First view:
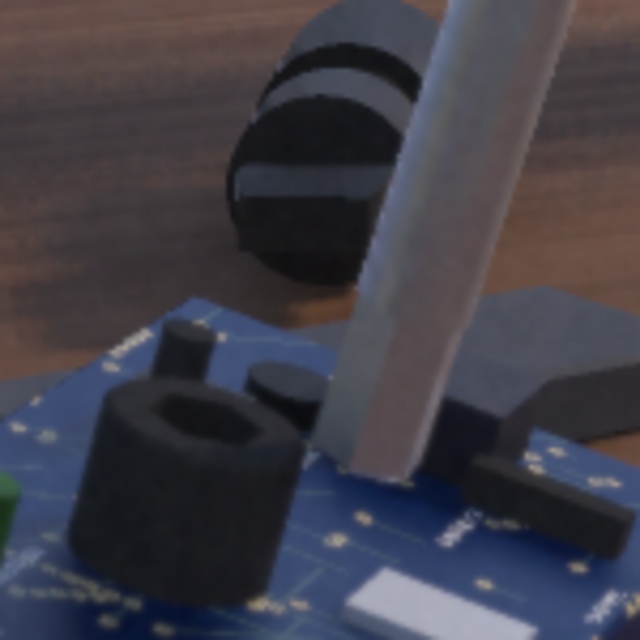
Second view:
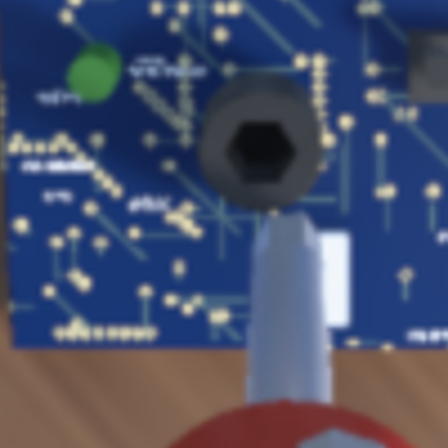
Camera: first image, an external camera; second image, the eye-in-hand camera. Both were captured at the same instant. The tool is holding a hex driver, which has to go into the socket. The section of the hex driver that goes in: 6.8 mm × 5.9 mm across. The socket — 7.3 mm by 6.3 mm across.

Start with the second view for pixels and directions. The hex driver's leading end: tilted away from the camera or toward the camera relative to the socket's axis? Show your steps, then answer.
If it were straight, the hex driver would be seen about 16° from end-on
It's seen about 18° from end-on
Its tail end leans 18 - 16 = 2° away from the camera, so its leading end points toward the camera
Answer: toward
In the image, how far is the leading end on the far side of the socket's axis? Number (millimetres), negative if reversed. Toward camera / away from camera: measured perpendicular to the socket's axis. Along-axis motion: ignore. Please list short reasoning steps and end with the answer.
The second view: leading end at [287, 241], socket at [260, 152]
The first view: leading end at [362, 459], socket at [206, 419]
Let g be the gap along the axis, d the offset away from the second view's camera, and s the offset to the right in the second view
s ≈ 3.0 mm
In the second view it looks 8.6 mm out along the axis: 0.24 g + 0.97 d - 0.03 s = 8.6
In the first view it looks 0.2 mm out along the axis: 0.94 g - 0.11 d + 0.34 s = 0.2
Solving: g = 0.2 mm, d = 8.9 mm
Answer: 8.9
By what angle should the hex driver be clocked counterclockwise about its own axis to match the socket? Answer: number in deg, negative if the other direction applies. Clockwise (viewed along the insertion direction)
-4
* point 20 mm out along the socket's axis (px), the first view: [294, 103]
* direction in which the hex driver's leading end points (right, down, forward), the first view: [-0.27, 0.91, 0.31]
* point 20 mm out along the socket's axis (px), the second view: [256, 206]
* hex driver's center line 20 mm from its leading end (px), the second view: [288, 311]
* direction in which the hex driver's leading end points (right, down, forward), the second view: [-0.01, -0.31, 0.95]
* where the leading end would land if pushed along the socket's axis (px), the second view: [287, 240]
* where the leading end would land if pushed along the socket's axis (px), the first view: [361, 463]
